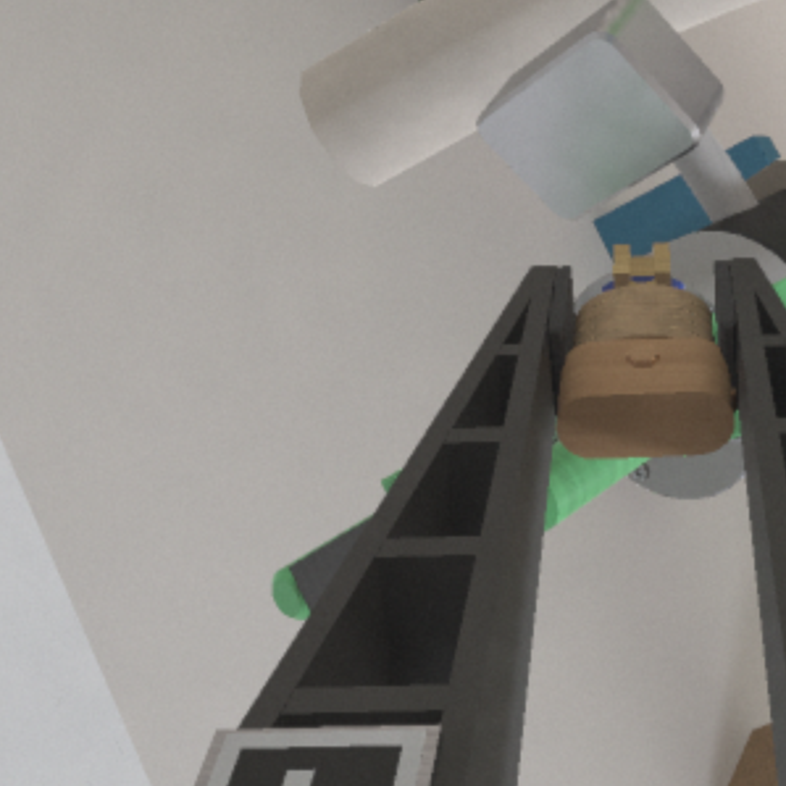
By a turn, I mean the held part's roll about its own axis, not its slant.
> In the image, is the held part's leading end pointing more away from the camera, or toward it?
away
